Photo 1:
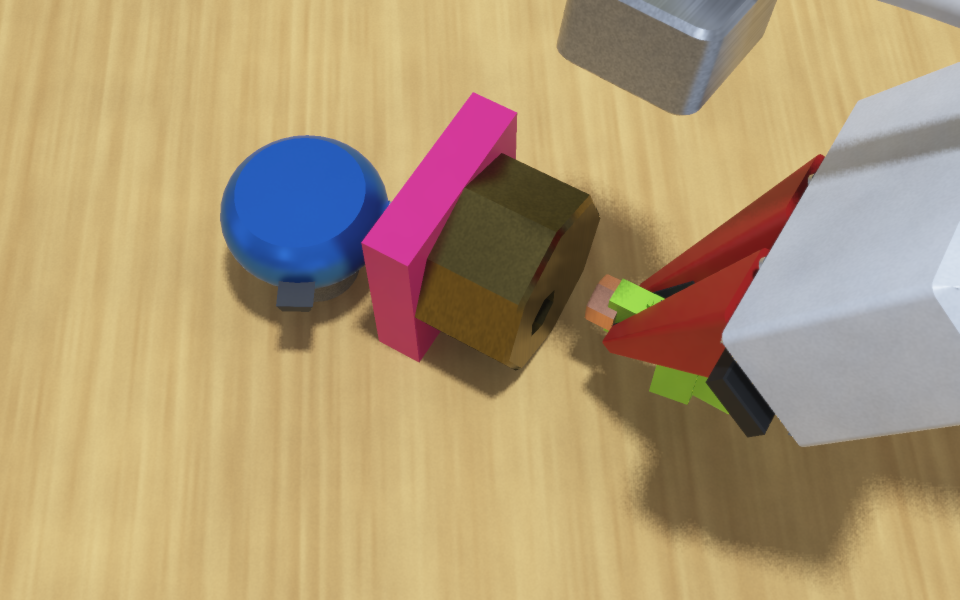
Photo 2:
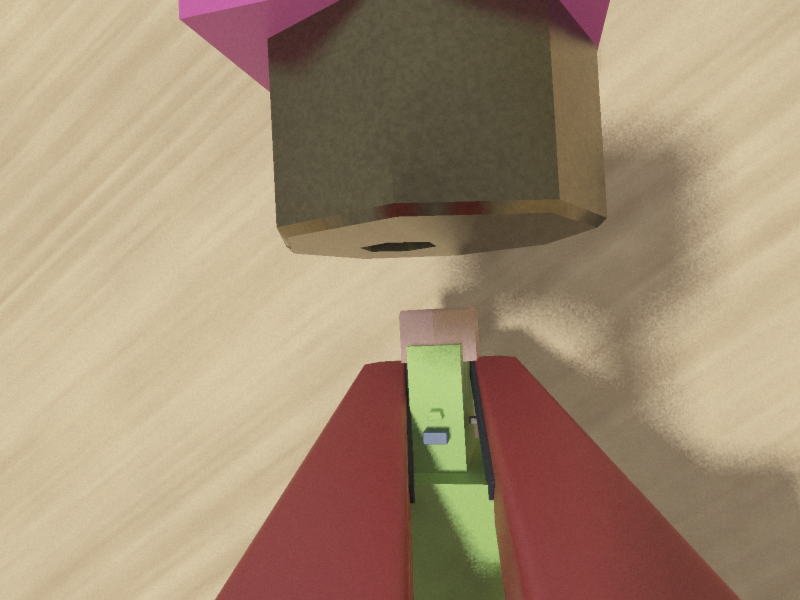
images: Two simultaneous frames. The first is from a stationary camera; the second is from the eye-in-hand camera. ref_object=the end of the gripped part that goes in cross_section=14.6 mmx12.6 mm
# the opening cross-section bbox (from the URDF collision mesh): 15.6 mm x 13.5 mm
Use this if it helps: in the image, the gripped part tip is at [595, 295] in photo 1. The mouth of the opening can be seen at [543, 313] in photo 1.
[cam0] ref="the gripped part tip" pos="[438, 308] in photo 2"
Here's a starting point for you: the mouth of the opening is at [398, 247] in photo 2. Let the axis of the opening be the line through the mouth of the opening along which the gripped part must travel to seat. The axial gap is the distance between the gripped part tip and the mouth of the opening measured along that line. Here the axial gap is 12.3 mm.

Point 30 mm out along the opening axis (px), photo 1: [633, 358]
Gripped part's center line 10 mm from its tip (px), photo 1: [625, 311]
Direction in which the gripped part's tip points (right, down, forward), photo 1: [-0.86, -0.44, 0.25]
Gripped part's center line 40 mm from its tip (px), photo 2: [451, 541]
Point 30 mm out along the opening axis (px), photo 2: [407, 403]
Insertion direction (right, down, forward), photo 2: [-0.05, -1.00, 0.02]
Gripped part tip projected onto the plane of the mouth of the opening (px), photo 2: [434, 238]
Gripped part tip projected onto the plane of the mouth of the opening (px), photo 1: [558, 277]
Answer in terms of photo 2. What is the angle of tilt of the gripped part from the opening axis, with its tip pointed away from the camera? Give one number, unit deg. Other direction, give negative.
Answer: 0
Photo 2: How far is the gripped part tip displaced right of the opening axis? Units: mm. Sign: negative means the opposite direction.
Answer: 6.7
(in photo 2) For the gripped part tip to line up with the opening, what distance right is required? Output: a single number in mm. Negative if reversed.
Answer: -6.7
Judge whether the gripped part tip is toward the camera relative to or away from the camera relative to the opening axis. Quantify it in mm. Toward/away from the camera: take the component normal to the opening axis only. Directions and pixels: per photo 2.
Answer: Toward, 9.9 mm
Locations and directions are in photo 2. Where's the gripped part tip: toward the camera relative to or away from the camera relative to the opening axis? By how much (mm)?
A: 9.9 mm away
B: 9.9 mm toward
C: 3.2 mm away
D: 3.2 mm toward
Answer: B
